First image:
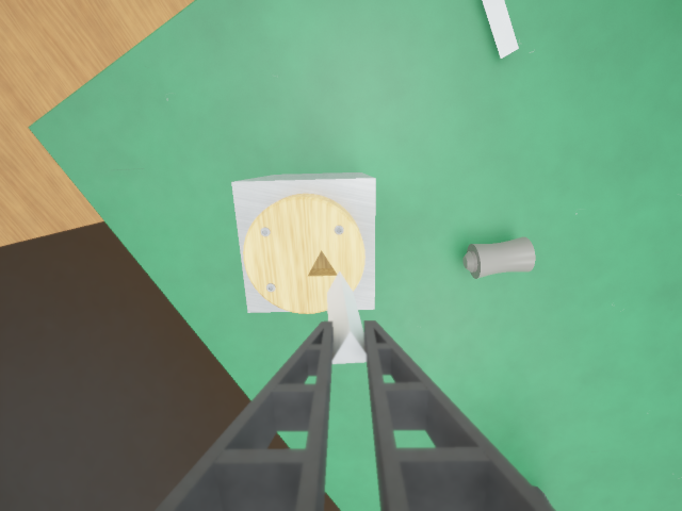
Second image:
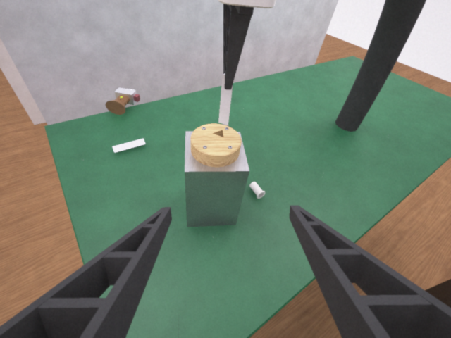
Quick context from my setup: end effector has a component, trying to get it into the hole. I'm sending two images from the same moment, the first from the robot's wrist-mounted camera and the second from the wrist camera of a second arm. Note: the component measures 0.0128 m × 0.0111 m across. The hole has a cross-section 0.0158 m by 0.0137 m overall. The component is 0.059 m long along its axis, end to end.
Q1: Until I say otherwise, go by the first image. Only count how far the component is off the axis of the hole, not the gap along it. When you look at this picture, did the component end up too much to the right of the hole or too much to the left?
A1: right
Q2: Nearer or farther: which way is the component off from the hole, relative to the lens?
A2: Farther
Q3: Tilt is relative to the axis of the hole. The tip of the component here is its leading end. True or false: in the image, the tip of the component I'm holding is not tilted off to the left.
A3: False
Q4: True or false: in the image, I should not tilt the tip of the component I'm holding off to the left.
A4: True
